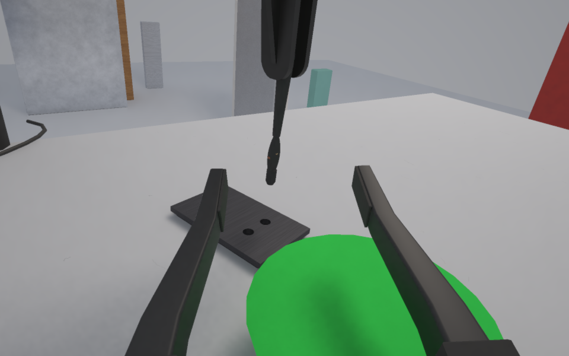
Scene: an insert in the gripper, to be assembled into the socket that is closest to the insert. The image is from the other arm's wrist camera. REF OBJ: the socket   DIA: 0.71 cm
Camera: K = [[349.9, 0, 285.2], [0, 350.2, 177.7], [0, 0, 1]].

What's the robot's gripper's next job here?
Swing the insert's top 2° to the left and 2° toward the viewer, pivoting on its tip. Shift the insert 1.0 mm to the left. Then push it straight in.
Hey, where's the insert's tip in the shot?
(270, 183)
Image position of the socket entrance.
(265, 221)
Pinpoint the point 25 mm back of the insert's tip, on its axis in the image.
(275, 145)
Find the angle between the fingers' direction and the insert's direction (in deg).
5°
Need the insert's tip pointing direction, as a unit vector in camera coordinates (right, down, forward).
[-0.13, 0.90, 0.41]
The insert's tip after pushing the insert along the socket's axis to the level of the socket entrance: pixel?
(266, 221)
